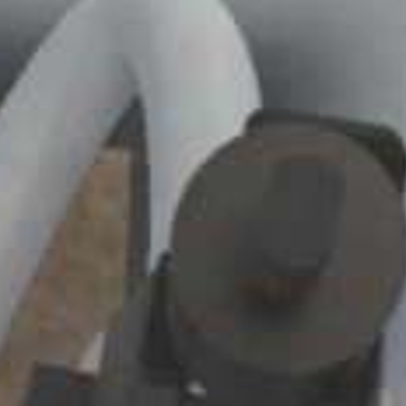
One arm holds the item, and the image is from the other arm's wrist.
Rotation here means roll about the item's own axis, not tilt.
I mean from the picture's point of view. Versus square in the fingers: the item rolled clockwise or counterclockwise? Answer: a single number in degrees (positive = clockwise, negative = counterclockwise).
1
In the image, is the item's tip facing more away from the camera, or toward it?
Toward
